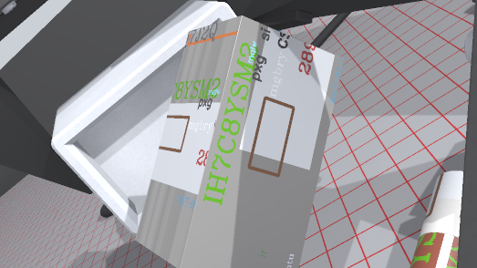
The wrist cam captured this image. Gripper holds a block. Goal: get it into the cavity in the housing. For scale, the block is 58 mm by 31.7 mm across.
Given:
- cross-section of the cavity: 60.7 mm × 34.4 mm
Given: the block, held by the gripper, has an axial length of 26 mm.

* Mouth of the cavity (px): x=176, y=125
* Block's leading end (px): x=211, y=147
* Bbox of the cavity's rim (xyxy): [72, 26, 277, 218]
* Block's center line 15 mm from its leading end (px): x=242, y=151
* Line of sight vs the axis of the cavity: 19°
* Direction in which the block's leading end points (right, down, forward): [-0.39, 0.01, 0.92]
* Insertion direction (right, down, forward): [-0.13, -0.22, 0.97]
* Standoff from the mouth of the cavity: 25.9 mm
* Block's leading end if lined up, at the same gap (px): x=195, y=149
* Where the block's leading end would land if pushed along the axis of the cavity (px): x=191, y=123
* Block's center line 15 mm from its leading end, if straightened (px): x=227, y=165
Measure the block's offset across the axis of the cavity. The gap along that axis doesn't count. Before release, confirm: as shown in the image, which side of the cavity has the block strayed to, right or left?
Right
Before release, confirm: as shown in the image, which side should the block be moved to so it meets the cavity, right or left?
Left
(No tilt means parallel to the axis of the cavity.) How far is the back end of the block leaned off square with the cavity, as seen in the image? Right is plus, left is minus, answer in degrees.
16°
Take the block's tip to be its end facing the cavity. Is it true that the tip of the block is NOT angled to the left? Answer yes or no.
no
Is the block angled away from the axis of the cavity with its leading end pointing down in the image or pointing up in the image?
Down
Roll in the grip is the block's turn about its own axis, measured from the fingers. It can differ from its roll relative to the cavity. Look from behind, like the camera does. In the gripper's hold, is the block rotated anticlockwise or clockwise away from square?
It's rotated clockwise by 9 degrees.
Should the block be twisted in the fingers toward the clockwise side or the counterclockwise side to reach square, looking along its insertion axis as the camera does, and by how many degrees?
the counterclockwise side, 9 degrees
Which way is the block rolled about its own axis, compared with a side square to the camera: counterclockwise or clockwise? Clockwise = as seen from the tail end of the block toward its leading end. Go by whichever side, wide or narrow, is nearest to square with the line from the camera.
Clockwise
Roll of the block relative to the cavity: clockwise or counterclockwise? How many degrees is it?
Counterclockwise, 32°
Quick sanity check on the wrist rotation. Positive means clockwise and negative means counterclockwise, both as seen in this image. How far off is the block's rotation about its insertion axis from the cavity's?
-32°
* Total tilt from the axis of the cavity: 20°
